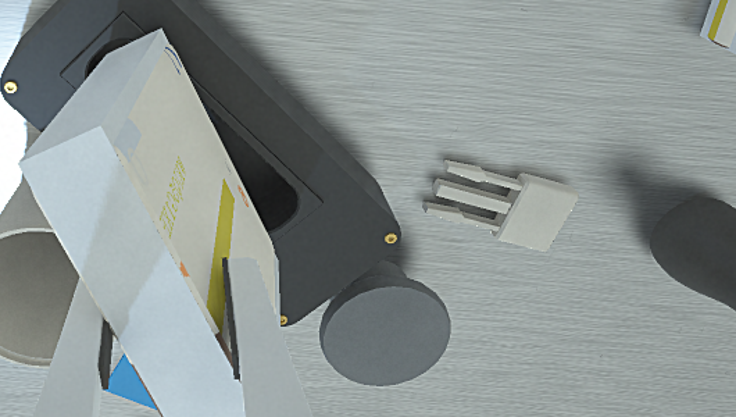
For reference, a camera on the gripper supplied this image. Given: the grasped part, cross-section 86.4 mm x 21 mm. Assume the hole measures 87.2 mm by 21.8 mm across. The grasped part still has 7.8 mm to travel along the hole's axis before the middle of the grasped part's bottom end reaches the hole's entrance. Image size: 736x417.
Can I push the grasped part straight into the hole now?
Not yet. Swing the grasped part's rear end 6 deg right and 7 deg farther from the camera, pivoting on its leading end. Turn it 18 deg counterclockwise, as seen from its rear end. Shift the grasped part 0.7 mm right and 3.1 mm closer to the camera. Then guide it straight in.

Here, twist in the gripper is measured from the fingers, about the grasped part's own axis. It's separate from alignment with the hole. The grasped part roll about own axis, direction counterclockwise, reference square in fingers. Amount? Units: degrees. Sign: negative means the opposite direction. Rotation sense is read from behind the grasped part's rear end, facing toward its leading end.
+21
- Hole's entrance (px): (196, 142)
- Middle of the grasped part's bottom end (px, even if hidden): (196, 161)
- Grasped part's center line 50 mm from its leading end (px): (179, 232)
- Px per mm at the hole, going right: 3.1
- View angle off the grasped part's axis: 22 deg
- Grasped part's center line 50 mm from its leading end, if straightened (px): (201, 252)
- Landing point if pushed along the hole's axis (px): (195, 150)
